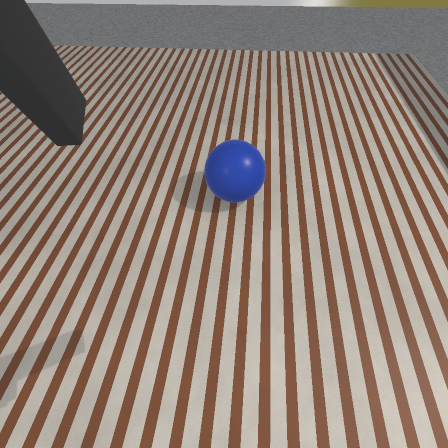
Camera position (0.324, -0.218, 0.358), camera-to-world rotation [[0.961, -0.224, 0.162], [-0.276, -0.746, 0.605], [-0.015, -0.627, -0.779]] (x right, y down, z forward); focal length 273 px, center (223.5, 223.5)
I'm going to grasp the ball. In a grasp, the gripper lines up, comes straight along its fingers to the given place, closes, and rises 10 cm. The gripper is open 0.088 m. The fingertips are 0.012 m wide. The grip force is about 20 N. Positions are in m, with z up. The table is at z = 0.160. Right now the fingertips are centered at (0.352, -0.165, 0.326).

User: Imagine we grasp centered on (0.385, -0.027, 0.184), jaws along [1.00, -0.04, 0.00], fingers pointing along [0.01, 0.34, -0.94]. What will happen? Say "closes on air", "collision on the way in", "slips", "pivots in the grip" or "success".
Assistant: success
